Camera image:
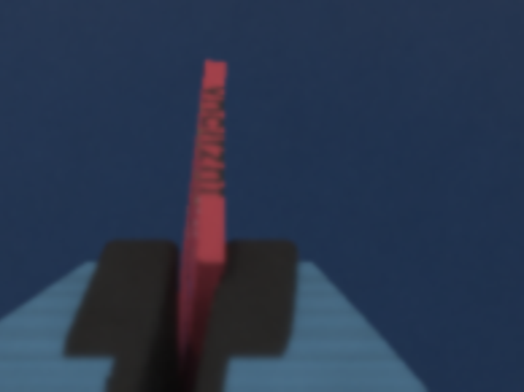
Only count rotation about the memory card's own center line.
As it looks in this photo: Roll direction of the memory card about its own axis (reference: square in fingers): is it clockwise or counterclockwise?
clockwise
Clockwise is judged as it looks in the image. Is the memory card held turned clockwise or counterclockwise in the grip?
clockwise
